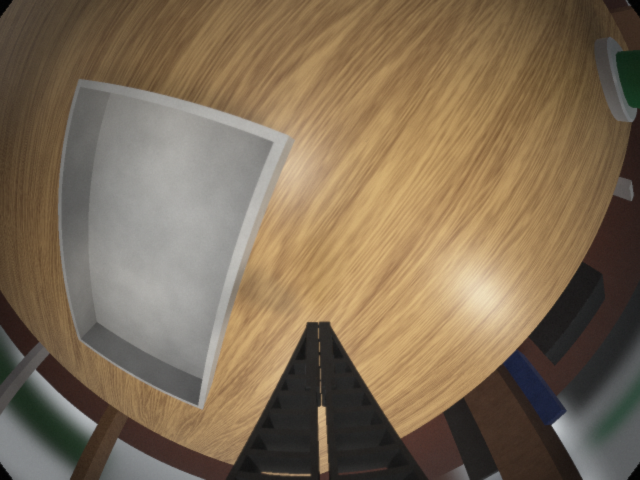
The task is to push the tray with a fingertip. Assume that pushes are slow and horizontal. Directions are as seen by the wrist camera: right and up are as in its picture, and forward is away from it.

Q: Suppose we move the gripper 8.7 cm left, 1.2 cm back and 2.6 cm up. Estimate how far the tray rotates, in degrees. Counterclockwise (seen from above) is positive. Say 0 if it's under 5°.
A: 0

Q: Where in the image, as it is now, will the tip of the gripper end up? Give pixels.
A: (160, 284)

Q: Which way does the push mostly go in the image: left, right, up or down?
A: left

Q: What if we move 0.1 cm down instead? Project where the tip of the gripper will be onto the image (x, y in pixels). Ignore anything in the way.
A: (318, 334)

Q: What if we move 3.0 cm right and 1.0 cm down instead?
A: (372, 347)
